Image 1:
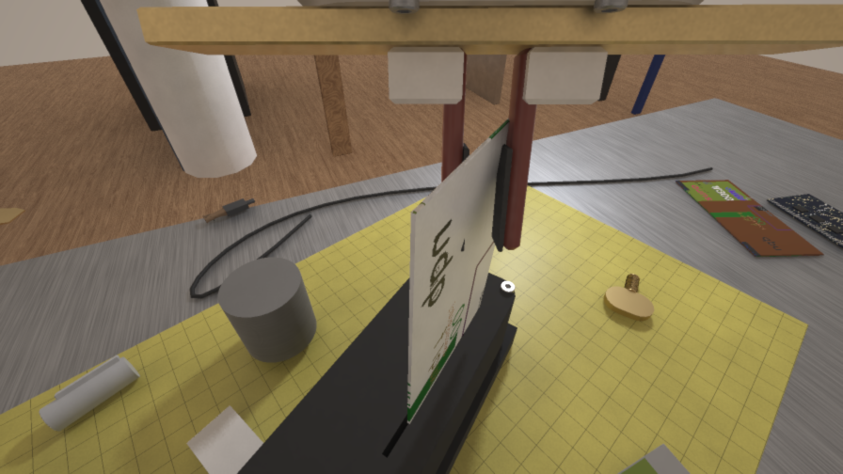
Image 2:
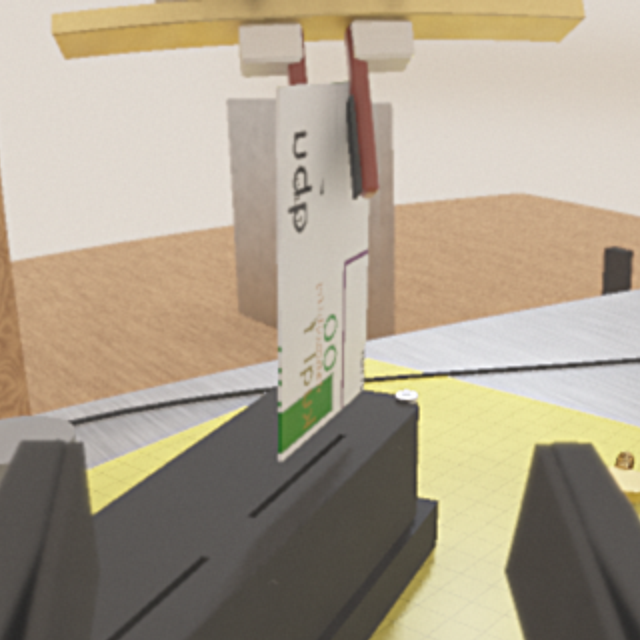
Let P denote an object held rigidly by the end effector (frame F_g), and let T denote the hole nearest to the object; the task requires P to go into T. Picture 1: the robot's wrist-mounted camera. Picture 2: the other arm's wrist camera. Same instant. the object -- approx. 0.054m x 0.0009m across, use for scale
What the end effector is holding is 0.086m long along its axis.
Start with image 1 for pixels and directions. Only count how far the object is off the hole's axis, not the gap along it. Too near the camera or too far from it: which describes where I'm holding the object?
Too far from it.
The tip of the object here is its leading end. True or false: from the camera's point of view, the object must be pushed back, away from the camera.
False
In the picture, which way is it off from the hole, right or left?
right
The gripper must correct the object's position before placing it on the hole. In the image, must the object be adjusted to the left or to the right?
To the left
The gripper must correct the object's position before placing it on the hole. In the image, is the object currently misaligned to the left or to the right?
To the right
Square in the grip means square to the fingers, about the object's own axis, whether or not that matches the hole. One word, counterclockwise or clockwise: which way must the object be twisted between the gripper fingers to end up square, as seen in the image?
counterclockwise
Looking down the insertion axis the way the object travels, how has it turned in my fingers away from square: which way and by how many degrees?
Clockwise, 30 degrees
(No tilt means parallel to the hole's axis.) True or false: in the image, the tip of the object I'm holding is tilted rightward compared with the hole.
False
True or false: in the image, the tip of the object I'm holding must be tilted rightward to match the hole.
True
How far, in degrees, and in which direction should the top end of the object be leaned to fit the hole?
2° to the left
